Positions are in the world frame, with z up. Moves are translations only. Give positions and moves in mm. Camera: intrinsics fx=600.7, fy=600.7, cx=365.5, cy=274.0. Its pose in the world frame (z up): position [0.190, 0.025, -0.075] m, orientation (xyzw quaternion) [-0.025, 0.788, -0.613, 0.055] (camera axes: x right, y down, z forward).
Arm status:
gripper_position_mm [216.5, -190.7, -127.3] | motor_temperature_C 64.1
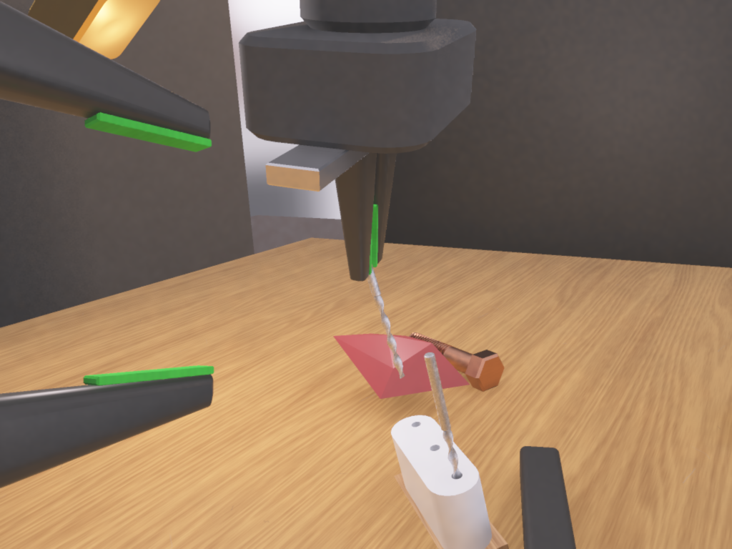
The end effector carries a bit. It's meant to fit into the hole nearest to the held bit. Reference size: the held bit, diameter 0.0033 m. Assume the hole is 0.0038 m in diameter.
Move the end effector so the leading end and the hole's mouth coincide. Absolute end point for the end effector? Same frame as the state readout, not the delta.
[211.9, -190.9, -147.4]
